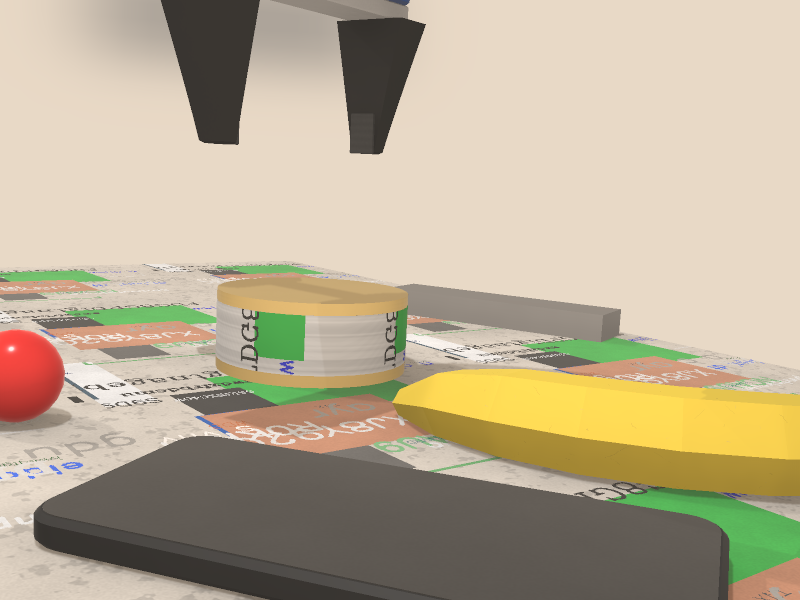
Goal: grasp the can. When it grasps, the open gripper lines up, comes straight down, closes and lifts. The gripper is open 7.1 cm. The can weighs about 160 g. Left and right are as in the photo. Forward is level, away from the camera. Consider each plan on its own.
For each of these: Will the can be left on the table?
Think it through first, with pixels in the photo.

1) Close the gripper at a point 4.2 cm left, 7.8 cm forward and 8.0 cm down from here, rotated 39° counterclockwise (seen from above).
Open fingertips: [226, 316] and [208, 345]
Their height above the table: 1.5 cm
Way in: clear.
The fingers overlap it by 2.0 cm from their tips.
They meet a corner or a slope.
That's too steep for friction to hold.
Answer: Yes

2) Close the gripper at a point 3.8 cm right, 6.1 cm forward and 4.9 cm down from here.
Open fingertips: [350, 280] and [445, 269]
Their height above the table: 4.6 cm
Way in: clear.
Between the pads: nothing. They close 1.1 cm short of it.
Answer: Yes
